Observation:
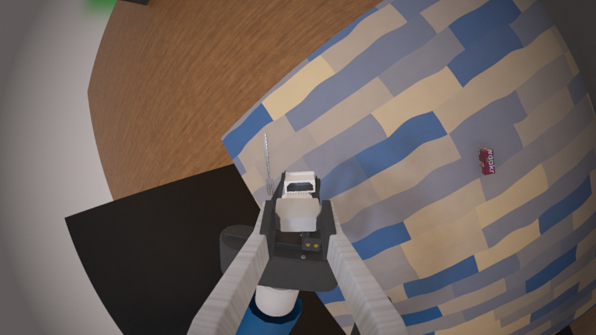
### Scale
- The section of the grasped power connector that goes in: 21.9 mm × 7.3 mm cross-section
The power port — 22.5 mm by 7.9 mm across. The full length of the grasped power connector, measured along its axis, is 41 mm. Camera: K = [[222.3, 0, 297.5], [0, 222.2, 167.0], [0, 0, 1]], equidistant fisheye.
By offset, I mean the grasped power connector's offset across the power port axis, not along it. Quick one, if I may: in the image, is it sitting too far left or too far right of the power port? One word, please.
left
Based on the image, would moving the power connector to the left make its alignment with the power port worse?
Yes
